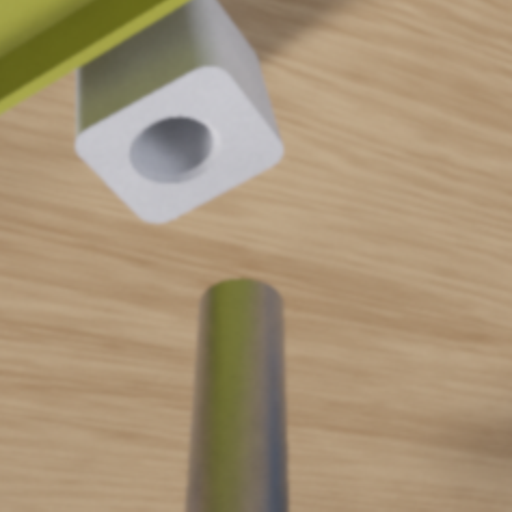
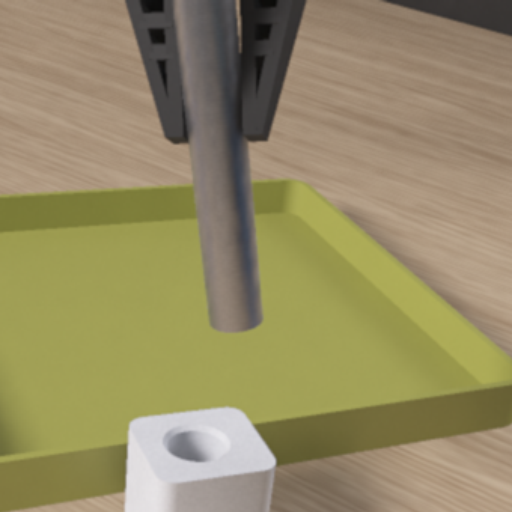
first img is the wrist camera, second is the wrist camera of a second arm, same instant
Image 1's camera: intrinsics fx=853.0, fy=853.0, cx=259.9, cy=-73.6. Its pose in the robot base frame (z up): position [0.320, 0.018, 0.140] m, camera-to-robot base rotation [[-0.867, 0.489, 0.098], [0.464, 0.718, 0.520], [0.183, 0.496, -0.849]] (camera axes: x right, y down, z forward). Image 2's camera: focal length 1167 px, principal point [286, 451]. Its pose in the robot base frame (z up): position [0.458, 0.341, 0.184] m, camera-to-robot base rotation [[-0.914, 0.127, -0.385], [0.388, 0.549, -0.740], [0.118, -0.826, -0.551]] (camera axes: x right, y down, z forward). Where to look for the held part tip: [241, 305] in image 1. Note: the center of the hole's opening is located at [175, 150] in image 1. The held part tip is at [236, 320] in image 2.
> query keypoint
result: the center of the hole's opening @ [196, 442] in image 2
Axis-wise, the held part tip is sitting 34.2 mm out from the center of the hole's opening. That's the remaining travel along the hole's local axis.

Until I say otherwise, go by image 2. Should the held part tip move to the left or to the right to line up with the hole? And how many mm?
6 mm left
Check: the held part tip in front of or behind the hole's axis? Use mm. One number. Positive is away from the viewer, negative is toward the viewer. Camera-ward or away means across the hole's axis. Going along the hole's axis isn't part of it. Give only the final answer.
1
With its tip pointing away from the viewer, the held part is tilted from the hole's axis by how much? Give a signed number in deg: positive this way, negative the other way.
-1
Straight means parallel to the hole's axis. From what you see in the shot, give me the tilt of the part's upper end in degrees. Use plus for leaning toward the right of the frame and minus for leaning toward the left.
-11°
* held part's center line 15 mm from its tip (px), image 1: [239, 407]
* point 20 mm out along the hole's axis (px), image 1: [187, 240]
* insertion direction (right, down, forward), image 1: [-0.18, -0.50, 0.85]
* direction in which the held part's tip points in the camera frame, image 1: [0.00, -0.51, 0.86]
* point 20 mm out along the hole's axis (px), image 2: [203, 372]
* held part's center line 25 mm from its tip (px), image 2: [225, 217]
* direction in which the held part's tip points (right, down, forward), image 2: [0.07, 0.84, 0.54]
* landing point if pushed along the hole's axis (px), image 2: [223, 443]
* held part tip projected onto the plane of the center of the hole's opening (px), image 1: [210, 140]
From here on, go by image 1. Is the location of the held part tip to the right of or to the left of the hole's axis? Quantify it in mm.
6 mm right
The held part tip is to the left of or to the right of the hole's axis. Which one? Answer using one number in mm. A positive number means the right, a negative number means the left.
6
